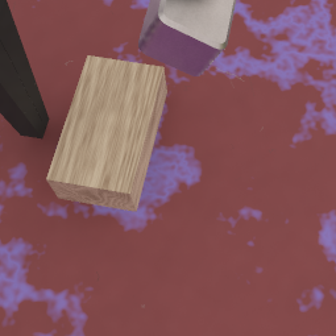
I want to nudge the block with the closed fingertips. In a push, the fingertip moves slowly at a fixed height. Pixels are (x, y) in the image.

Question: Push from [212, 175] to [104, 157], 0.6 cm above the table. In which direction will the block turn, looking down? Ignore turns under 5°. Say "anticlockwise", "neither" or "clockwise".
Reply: clockwise

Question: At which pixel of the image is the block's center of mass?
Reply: [111, 132]

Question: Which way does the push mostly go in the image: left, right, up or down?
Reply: left
